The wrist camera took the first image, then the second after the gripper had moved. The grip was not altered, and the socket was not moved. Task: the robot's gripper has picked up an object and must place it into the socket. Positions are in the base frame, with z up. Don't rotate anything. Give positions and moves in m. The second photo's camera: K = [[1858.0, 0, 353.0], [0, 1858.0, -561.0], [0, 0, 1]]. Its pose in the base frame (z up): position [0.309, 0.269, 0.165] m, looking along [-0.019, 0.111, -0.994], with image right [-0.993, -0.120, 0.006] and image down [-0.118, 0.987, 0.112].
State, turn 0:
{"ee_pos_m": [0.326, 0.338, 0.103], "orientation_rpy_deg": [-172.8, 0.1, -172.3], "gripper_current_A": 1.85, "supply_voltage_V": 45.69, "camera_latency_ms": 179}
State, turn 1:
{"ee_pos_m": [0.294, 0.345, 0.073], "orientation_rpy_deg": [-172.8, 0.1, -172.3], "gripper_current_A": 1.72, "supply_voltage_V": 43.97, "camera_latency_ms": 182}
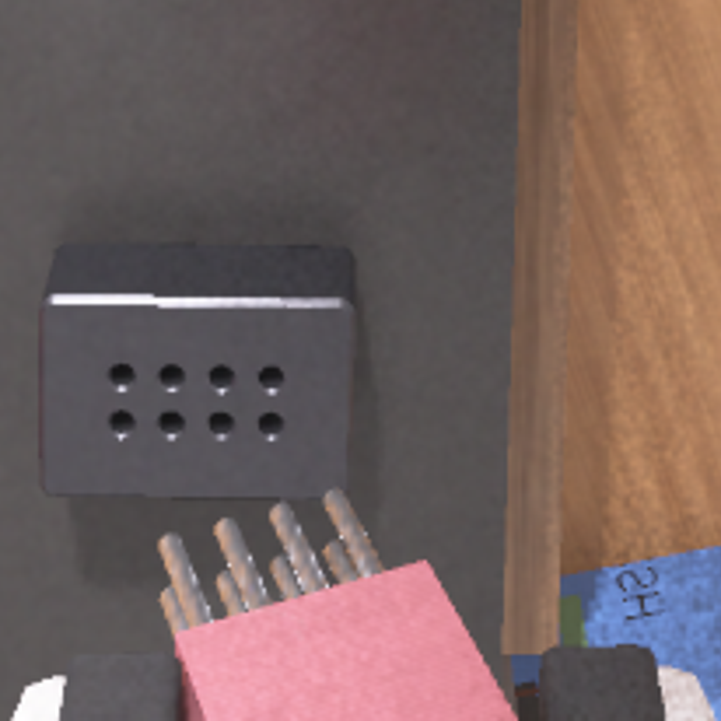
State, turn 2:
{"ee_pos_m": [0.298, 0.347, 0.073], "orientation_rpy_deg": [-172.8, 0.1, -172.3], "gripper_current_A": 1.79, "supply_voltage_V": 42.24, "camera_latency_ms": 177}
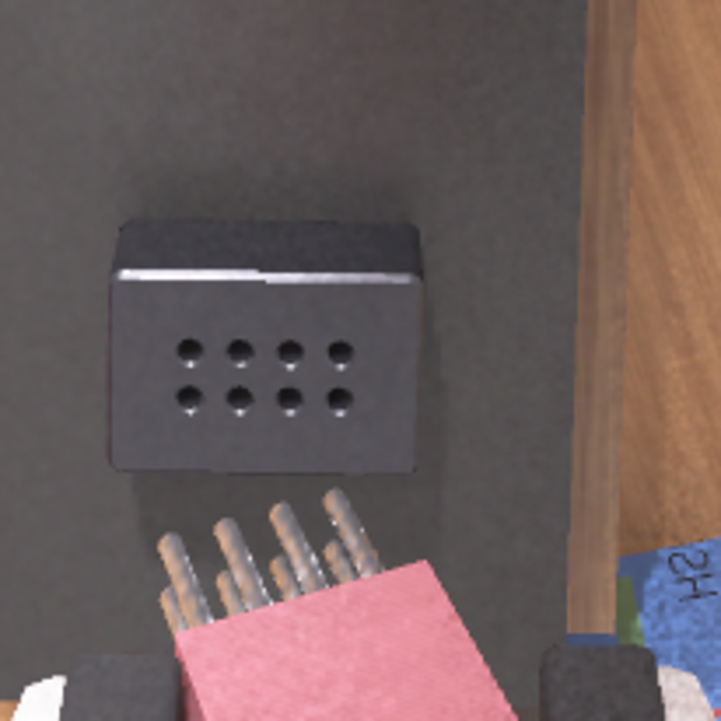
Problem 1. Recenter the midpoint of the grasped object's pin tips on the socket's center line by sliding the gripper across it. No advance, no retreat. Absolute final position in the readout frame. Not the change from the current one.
[0.298, 0.347, 0.073]
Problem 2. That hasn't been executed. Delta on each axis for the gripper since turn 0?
[-0.028, 0.009, -0.030]
